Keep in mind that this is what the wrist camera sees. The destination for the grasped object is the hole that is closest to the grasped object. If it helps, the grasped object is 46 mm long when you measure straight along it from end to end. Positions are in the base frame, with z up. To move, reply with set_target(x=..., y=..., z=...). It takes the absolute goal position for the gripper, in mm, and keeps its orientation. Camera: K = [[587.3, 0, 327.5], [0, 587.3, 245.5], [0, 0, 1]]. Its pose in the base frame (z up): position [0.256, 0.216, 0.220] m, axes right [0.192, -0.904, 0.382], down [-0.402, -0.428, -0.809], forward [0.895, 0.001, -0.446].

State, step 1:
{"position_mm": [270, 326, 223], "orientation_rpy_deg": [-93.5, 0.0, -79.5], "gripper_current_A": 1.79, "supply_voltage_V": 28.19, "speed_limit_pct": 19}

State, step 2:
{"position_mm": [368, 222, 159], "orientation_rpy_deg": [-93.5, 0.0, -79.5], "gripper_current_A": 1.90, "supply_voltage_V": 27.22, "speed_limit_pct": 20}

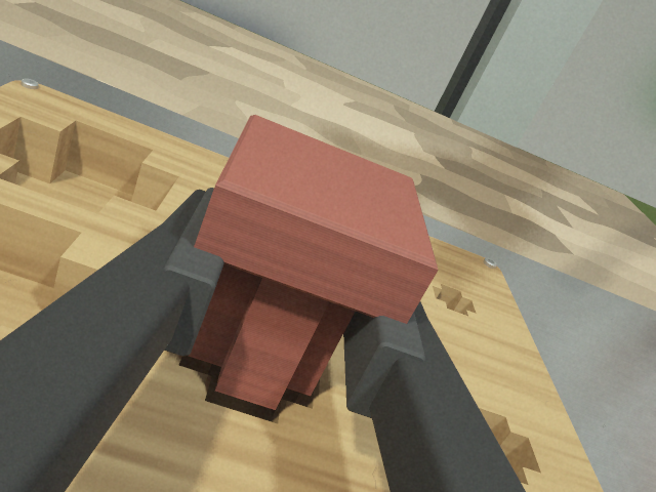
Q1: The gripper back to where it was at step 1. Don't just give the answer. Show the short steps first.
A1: Now at [368, 222, 159]
Move by [-98, 104, 64]
x: 368 - 98 = 270
y: 222 + 104 = 326
z: 159 + 64 = 223
Answer: set_target(x=270, y=326, z=223)
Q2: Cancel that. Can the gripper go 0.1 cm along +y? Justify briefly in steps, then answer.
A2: Now at [368, 222, 159]
Move by [0, 1, 0]
x: 368 + 0 = 368
y: 222 + 1 = 223
z: 159 + 0 = 159
Answer: set_target(x=368, y=223, z=159)
